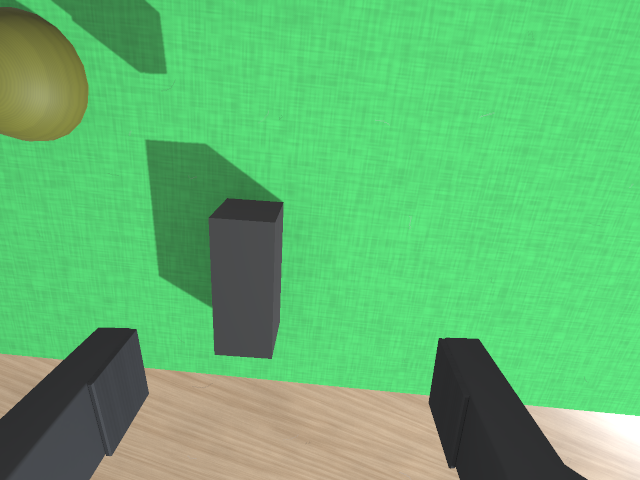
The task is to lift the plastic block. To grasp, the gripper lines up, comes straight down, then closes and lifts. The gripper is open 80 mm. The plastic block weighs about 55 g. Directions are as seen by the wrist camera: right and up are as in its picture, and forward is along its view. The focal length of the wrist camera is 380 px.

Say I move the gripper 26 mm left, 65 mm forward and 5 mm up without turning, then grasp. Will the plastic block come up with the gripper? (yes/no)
no
